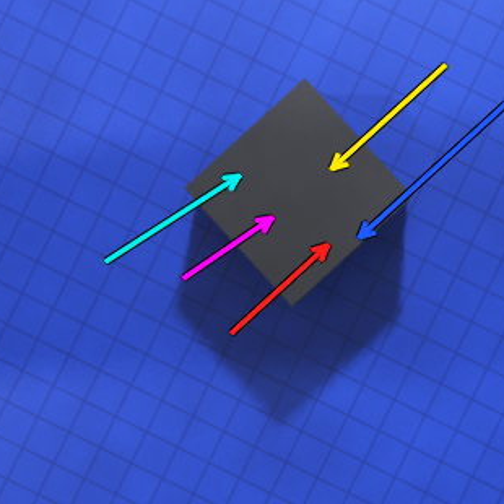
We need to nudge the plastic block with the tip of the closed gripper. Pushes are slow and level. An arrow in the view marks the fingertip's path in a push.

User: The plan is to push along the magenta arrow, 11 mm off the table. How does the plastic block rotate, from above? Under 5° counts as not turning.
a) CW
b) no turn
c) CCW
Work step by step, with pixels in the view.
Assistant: The push goes from [184, 277] to [271, 218].
In the view, it goes mostly right.
The center of mass is at [300, 195].
The push's line passes through the center of mass.
Pushing right, through the center of mass, slides it with almost no turn.
Answer: b
